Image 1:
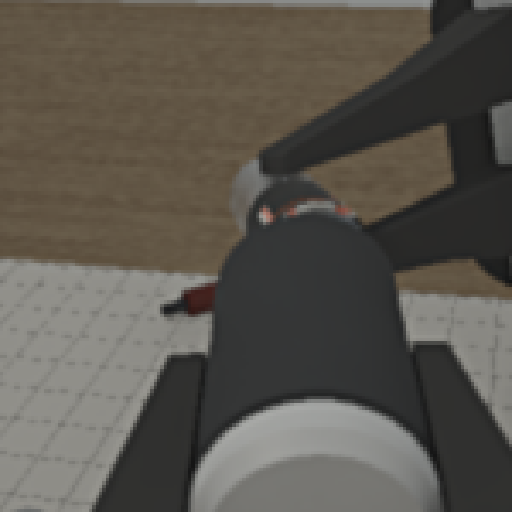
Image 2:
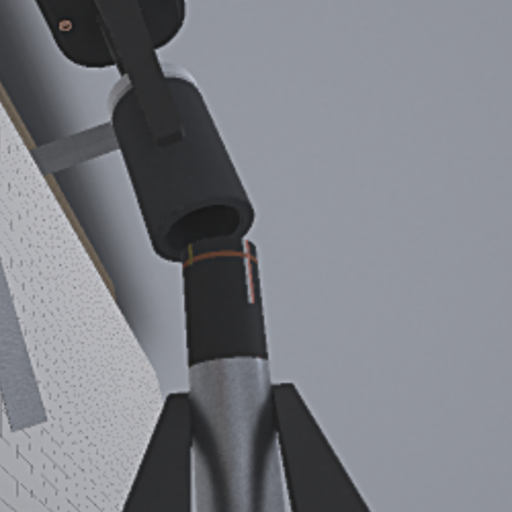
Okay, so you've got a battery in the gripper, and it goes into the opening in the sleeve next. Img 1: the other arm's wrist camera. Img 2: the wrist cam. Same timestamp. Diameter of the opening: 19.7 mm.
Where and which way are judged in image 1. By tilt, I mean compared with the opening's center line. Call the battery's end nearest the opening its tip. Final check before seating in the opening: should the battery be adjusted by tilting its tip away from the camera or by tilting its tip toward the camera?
It should be adjusted by tilting its tip 15° away from the camera.
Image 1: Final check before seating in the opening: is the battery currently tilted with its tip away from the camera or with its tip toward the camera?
It is tilted with its tip 15° toward the camera.
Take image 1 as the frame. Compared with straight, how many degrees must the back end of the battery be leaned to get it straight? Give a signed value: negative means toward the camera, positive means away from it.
-15°
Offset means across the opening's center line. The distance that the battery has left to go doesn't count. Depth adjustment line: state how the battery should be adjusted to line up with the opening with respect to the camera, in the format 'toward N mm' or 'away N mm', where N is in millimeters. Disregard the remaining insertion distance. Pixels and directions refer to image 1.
away 1.5 mm
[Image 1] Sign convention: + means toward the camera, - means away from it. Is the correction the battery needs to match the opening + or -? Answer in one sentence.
The correction is -.
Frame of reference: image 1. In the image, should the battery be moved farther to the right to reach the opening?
No
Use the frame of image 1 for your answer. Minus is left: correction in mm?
-2.3 mm
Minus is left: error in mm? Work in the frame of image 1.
2.3 mm
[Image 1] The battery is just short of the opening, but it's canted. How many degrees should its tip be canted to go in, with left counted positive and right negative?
+8°
